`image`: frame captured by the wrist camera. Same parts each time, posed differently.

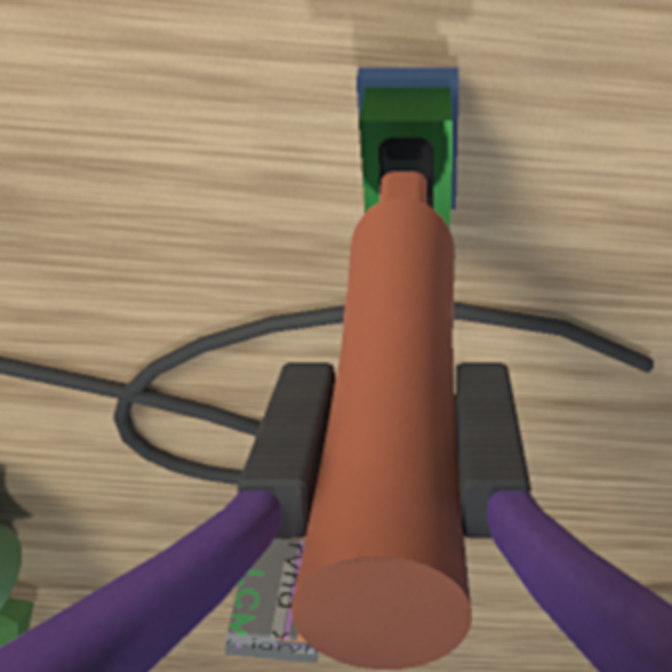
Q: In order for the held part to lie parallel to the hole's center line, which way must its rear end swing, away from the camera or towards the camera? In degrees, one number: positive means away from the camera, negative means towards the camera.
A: 0
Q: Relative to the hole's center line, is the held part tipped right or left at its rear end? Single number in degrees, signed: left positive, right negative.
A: 0
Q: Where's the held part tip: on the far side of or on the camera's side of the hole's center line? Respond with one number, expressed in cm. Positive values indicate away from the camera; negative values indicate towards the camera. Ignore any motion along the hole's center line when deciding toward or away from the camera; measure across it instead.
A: 0.0

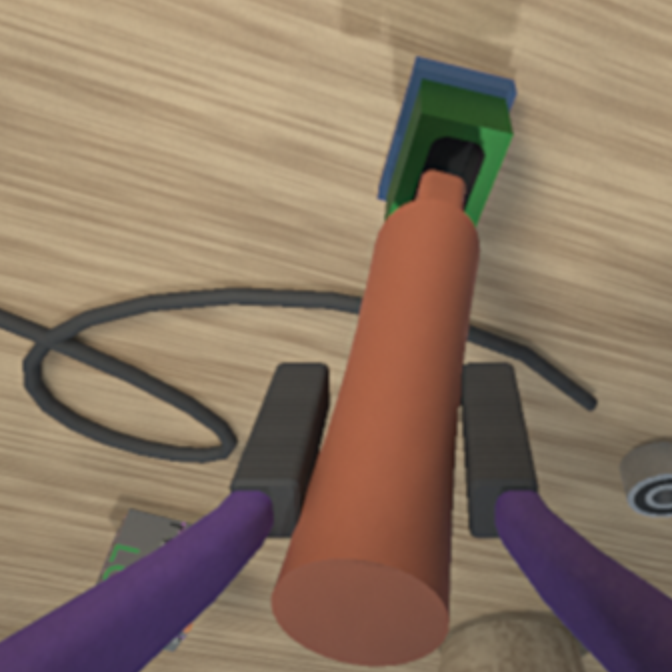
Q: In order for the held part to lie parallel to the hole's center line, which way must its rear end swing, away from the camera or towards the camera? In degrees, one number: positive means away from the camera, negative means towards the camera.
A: -1
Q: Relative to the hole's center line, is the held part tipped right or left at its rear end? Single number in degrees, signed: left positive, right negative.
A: 7
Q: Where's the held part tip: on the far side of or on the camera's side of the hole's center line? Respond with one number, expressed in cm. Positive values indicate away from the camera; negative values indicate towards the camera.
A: 0.2

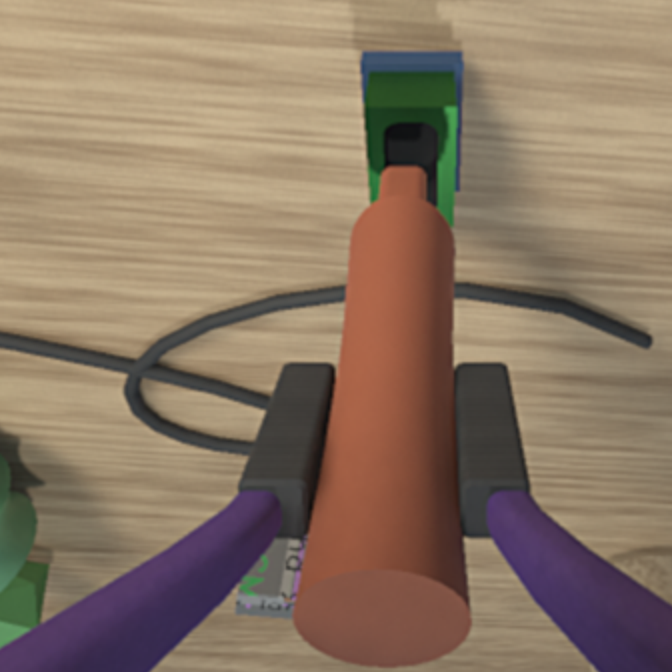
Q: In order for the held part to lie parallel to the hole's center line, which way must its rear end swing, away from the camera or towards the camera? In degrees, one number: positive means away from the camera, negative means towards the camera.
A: 0
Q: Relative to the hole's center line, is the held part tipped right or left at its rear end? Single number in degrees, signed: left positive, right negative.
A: 0
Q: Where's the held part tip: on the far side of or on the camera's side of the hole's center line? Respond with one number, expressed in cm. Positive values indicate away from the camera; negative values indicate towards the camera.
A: 0.0

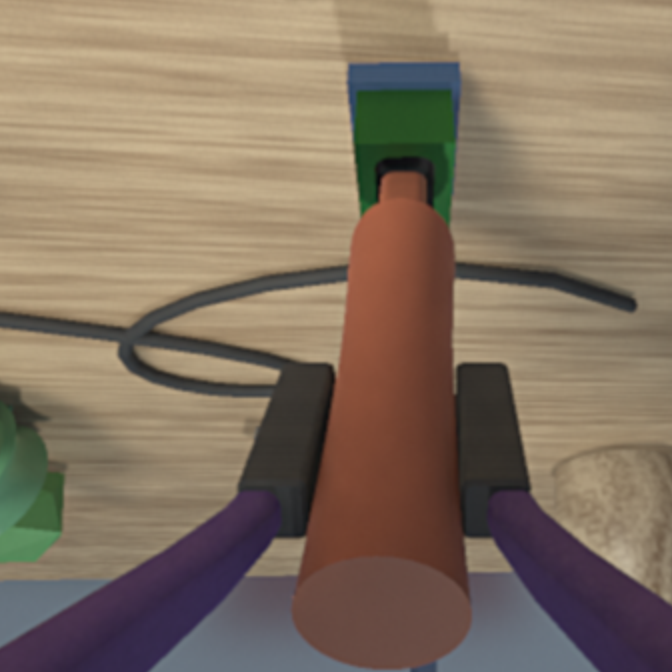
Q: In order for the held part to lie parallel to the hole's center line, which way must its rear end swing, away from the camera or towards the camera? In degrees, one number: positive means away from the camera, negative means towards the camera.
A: 14
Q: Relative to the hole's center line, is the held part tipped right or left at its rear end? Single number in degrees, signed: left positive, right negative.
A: 2
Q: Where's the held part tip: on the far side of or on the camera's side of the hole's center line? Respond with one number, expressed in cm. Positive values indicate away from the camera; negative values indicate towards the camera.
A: 0.2

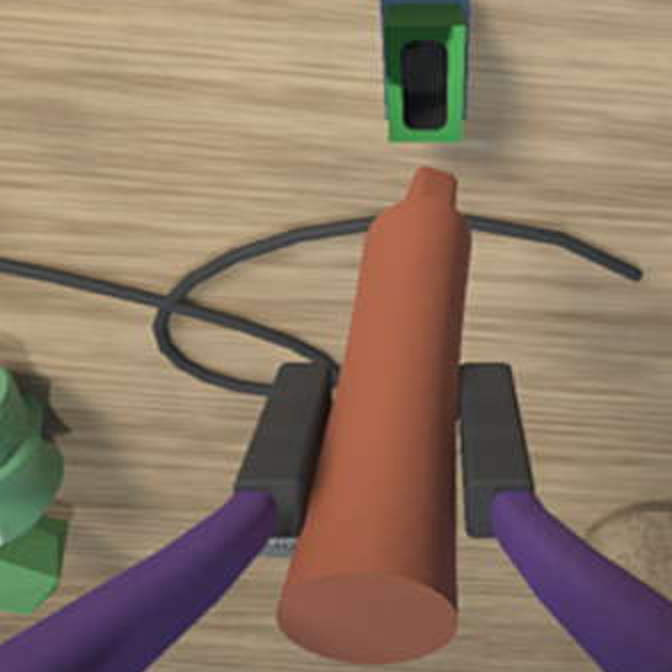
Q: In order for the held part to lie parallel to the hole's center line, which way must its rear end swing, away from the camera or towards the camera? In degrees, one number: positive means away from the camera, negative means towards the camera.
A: -3
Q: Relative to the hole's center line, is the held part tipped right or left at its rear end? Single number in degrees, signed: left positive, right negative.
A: 5
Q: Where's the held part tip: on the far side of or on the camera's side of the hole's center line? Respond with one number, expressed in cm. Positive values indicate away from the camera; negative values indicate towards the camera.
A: 0.7

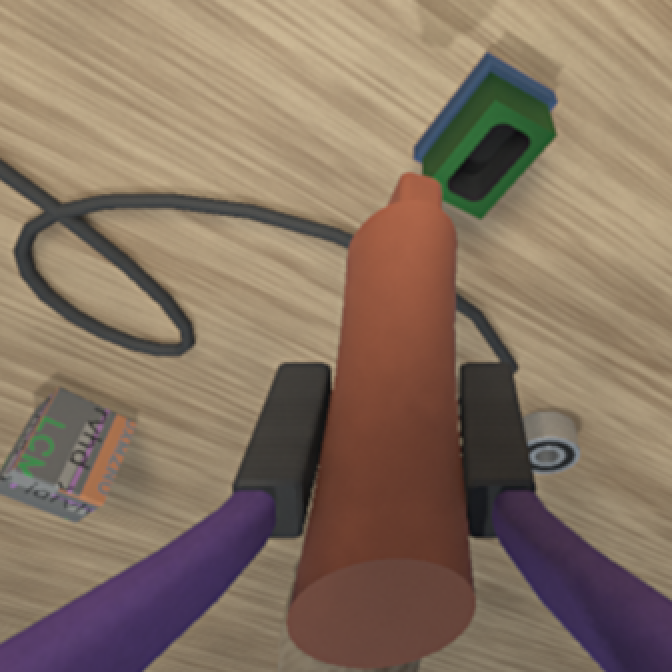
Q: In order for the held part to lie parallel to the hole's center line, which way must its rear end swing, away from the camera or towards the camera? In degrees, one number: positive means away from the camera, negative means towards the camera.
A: 2
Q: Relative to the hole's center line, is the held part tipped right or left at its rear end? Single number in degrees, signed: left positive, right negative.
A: 0
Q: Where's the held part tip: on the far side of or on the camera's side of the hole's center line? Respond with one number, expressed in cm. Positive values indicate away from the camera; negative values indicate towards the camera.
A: -1.2

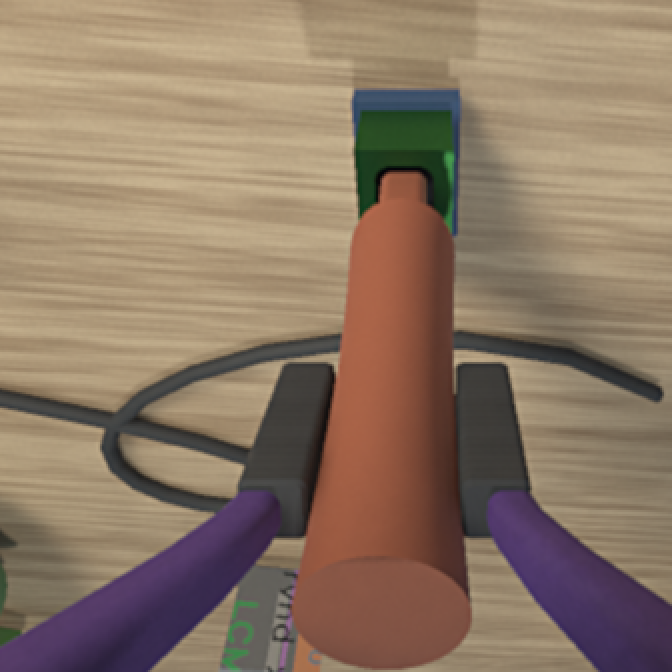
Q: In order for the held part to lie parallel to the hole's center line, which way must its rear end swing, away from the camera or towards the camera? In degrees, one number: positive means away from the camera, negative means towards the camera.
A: 0
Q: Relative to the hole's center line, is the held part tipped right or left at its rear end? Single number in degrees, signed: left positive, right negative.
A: 0
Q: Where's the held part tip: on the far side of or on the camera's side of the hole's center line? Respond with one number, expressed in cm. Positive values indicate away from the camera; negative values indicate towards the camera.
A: -0.1

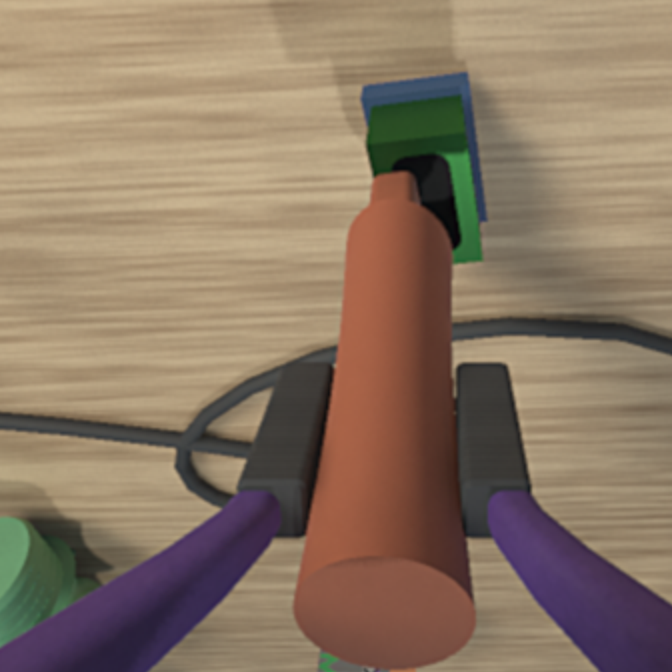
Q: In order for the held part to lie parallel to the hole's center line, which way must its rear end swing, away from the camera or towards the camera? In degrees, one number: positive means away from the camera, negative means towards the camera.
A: 0
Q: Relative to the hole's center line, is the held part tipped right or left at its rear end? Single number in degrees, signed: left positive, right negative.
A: -1
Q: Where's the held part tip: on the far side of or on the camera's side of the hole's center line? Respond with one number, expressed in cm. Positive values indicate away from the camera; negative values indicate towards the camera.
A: 0.2
